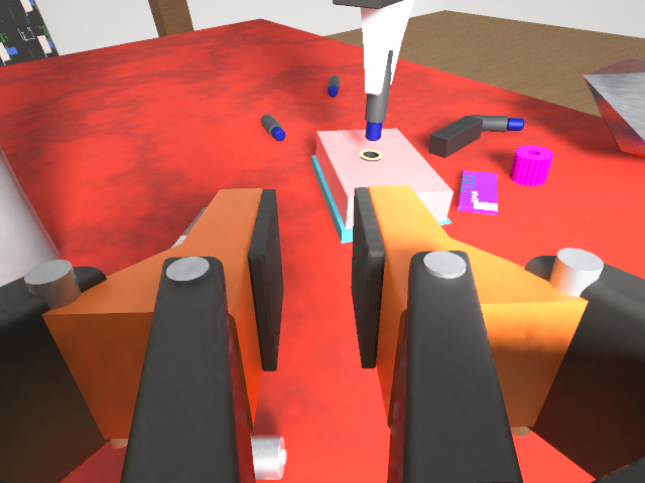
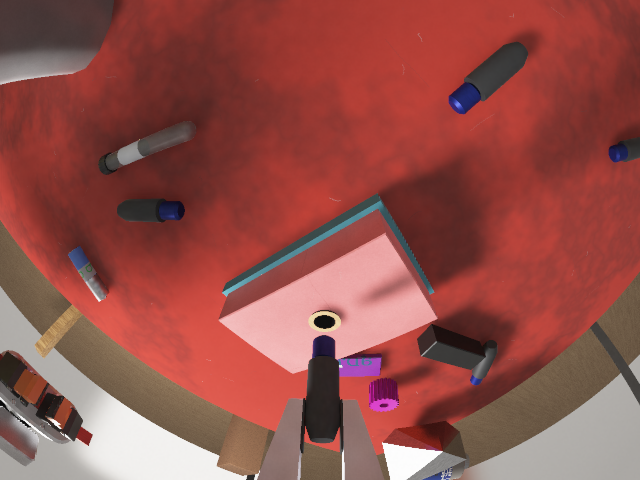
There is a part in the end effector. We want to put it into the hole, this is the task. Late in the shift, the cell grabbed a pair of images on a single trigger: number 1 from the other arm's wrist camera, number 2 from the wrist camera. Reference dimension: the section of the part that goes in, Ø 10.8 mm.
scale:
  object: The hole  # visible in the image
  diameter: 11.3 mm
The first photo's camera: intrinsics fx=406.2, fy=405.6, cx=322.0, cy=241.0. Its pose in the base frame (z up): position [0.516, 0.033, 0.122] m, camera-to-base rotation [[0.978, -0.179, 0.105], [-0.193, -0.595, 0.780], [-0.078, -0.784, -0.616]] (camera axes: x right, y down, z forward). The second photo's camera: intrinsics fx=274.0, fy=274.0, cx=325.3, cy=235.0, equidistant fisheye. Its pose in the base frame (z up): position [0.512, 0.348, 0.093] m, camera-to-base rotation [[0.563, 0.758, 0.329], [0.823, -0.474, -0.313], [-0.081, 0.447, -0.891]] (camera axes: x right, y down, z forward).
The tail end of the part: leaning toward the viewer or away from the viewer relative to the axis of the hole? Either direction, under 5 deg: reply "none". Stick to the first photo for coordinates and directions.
none
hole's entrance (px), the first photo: (370, 154)
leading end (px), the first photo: (372, 139)
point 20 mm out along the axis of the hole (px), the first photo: (374, 126)
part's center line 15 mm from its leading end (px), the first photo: (375, 117)
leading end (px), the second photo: (324, 339)
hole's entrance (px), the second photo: (324, 322)
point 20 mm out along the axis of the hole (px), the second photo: (323, 354)
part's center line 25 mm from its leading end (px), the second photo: (323, 384)
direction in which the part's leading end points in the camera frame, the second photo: [0.01, -0.53, 0.85]
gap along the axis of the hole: 11.3 mm
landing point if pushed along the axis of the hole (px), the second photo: (324, 321)
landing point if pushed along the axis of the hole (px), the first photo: (370, 154)

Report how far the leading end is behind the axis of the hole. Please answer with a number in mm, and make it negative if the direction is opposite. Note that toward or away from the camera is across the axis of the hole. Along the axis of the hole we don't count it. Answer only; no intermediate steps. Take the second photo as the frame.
-0.1

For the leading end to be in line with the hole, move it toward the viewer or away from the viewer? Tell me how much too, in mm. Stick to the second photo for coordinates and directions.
0.1 mm away
